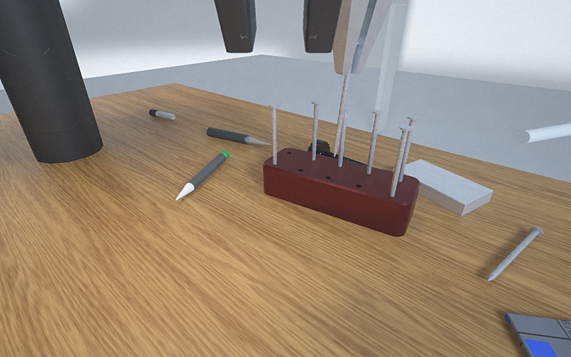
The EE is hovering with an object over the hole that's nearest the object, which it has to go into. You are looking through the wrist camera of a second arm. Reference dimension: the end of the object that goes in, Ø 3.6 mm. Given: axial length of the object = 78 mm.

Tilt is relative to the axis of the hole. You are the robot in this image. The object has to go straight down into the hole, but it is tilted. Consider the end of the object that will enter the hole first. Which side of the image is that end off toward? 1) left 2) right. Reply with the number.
1
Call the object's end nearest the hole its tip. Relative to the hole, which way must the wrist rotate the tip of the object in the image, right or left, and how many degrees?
Right, 4 degrees
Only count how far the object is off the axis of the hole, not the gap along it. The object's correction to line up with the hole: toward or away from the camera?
Away
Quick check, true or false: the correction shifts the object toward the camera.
False
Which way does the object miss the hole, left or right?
right
